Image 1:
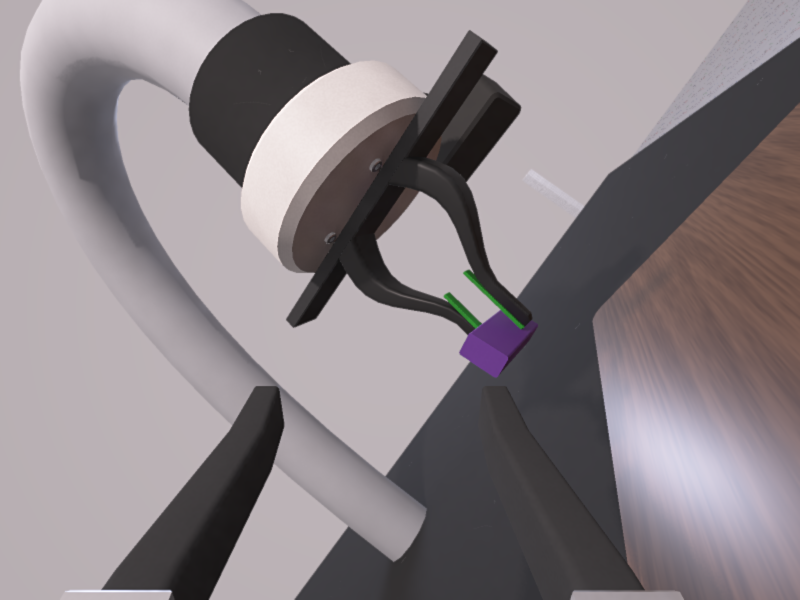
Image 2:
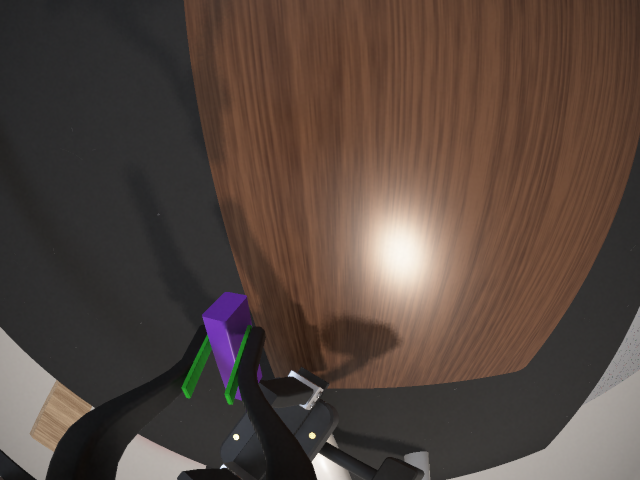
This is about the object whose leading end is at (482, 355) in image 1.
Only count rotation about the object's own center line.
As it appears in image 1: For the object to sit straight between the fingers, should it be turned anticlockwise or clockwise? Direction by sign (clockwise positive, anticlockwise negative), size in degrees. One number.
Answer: 14

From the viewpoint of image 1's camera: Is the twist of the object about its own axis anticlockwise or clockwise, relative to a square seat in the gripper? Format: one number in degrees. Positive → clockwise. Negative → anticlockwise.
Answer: -14

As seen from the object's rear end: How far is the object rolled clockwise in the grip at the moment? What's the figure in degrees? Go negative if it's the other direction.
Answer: 14

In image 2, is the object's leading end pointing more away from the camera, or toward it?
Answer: Away

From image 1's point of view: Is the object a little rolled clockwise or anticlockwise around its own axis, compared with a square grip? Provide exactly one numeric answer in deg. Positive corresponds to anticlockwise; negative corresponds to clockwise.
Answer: 14
